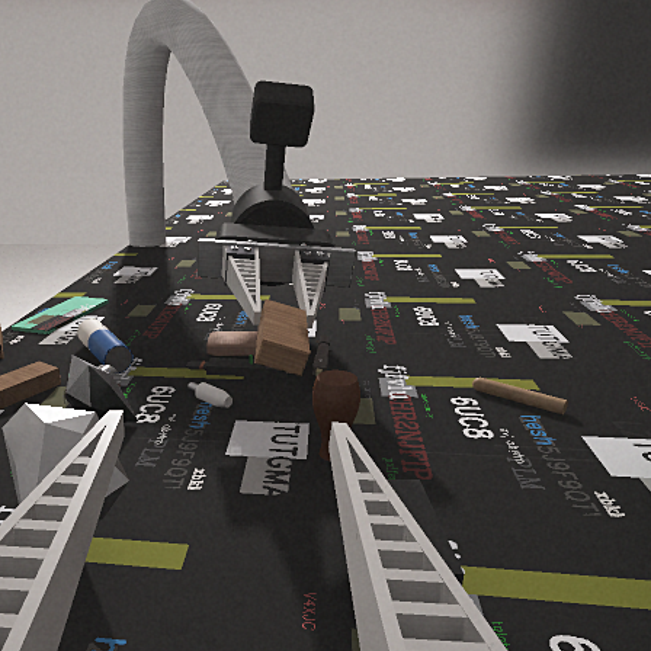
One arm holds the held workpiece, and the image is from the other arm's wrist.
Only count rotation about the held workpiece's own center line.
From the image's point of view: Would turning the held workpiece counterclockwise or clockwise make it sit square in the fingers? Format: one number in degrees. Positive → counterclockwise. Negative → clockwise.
12
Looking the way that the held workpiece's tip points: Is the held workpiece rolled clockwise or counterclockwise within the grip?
Counterclockwise
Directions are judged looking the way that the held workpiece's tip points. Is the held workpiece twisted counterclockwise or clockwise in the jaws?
Counterclockwise
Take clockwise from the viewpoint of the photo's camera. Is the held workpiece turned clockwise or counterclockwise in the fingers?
Clockwise
